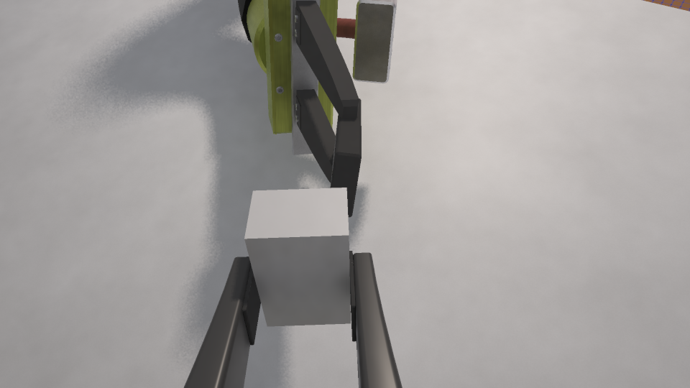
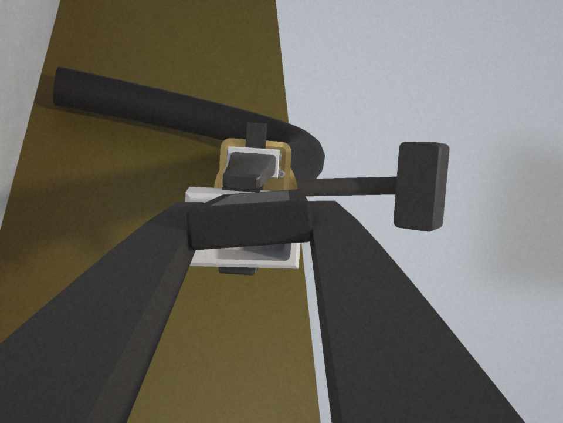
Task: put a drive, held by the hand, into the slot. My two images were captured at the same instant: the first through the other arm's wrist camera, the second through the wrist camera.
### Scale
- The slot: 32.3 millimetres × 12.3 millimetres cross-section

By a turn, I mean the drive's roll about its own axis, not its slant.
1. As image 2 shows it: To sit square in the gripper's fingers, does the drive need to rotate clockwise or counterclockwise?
Clockwise
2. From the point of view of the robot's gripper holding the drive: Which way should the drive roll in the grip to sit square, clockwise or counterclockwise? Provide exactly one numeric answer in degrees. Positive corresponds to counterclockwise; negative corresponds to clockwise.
-3
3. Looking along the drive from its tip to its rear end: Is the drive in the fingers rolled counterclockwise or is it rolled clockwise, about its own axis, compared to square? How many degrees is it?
Clockwise, 3 degrees
